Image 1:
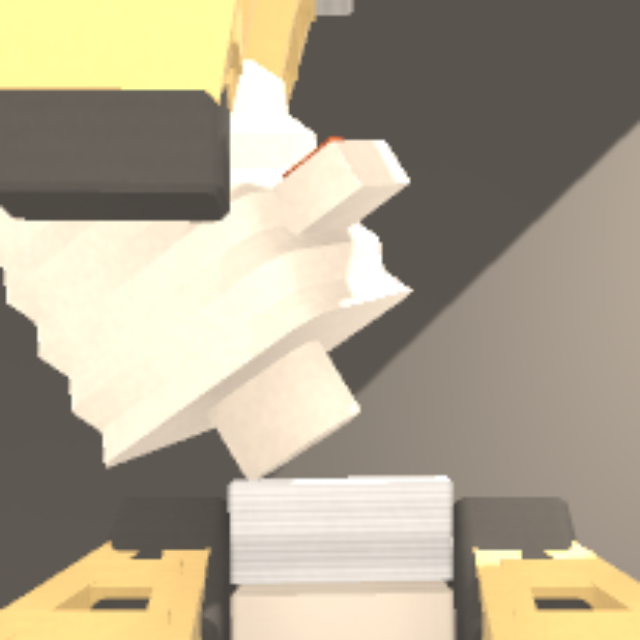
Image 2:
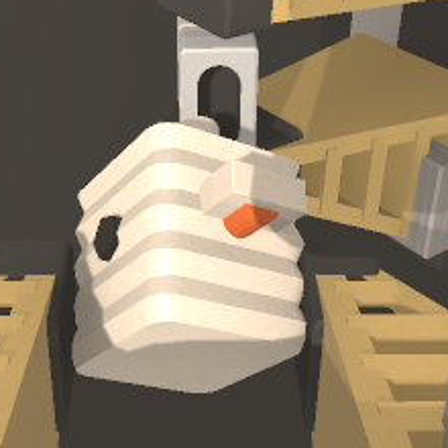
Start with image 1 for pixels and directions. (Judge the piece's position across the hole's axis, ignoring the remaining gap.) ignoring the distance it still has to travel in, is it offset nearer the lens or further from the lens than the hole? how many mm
further from the lens, 4.3 mm
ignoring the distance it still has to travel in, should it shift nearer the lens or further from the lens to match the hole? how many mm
nearer the lens, 4.3 mm
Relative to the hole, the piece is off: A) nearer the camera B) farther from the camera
B
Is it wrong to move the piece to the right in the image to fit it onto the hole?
No
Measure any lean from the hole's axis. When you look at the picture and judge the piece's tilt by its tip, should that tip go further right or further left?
The tip should go further left.
